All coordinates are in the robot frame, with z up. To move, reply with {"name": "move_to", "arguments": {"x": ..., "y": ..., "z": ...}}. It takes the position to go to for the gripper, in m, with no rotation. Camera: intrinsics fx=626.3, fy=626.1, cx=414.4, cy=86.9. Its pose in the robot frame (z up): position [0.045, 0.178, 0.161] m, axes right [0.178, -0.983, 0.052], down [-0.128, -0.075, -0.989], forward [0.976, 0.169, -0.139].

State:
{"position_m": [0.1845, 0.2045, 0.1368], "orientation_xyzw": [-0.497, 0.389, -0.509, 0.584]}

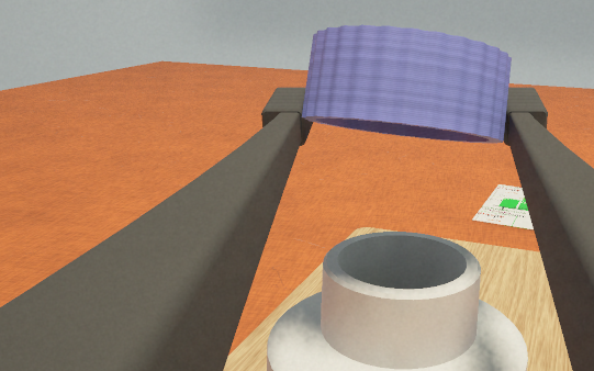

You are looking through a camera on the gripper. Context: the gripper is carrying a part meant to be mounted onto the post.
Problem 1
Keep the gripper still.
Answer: {"name": "move_to", "arguments": {"x": 0.1845, "y": 0.2045, "z": 0.1368}}
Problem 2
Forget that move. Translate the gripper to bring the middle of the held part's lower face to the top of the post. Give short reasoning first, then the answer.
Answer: Now at [0.1845, 0.2045, 0.1368]
Move by [0.0063, -0.0002, -0.0311]
x: 0.1845 + 0.0063 = 0.1908
y: 0.2045 - 0.0002 = 0.2043
z: 0.1368 - 0.0311 = 0.1057
So: {"name": "move_to", "arguments": {"x": 0.1908, "y": 0.2043, "z": 0.1057}}
